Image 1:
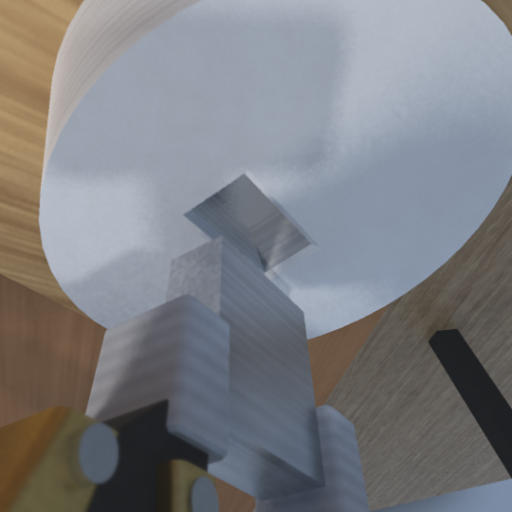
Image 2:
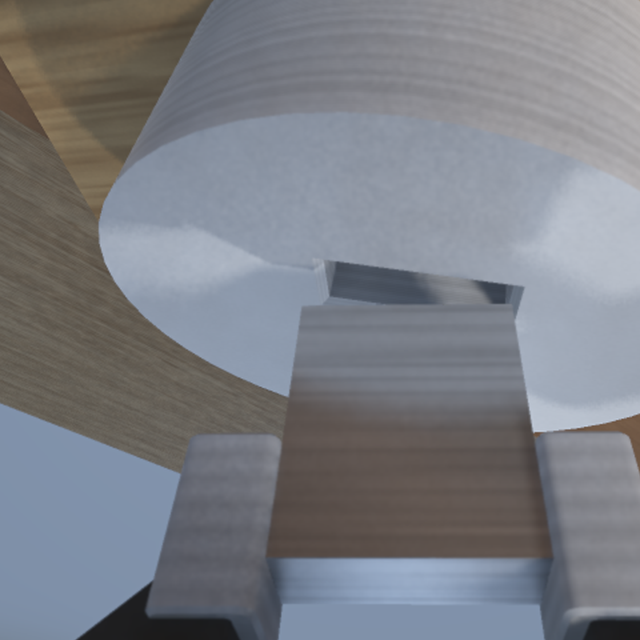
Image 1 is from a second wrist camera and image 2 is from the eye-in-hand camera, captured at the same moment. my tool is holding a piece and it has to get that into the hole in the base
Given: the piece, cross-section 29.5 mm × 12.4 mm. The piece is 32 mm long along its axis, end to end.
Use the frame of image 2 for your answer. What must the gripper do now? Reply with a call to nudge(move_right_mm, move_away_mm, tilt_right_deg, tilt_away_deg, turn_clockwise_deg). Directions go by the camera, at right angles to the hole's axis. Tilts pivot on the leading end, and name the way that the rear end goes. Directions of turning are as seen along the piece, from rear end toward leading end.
nudge(0.5, 7.6, -8, 12, 2)
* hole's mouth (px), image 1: (257, 232)
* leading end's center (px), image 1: (240, 286)
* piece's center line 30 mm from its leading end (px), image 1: (241, 447)
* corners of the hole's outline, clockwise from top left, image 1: (192, 214), (246, 178), (313, 248), (266, 277)
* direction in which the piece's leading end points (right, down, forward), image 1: [0.01, -0.60, 0.80]
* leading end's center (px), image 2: (407, 331)
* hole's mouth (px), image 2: (415, 297)
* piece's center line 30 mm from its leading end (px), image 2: (409, 557)
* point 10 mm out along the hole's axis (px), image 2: (406, 355)
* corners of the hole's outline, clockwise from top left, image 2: (321, 263), (514, 289), (504, 328), (327, 303)
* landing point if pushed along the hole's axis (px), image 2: (415, 273)
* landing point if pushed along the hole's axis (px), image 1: (229, 251)

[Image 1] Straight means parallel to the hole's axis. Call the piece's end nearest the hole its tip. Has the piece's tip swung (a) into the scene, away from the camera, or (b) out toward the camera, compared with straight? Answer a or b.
a

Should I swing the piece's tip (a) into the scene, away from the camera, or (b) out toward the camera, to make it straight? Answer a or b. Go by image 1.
b
